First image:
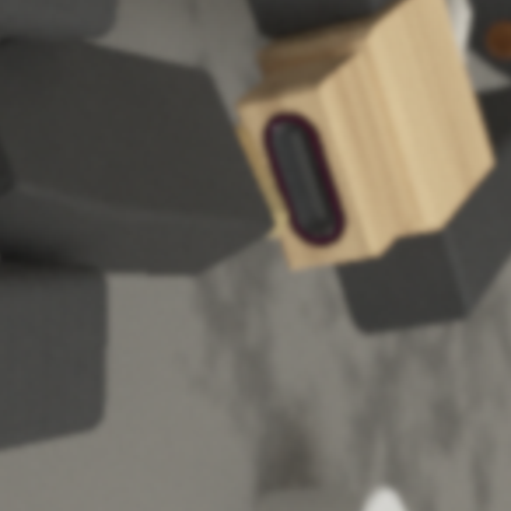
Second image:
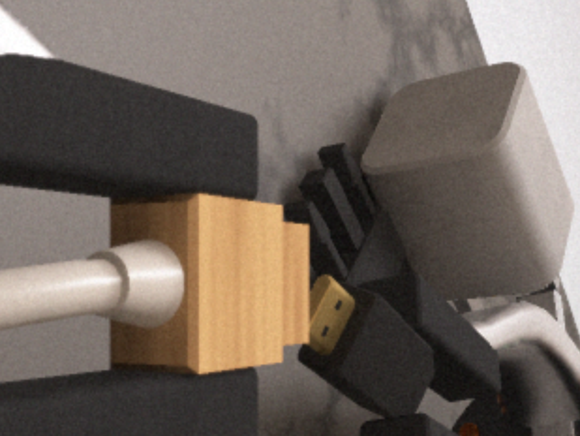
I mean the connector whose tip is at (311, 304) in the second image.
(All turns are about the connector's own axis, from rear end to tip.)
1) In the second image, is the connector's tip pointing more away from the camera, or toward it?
Toward
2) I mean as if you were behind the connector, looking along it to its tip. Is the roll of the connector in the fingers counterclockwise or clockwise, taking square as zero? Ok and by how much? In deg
Counterclockwise, 30°
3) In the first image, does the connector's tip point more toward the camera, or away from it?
Away
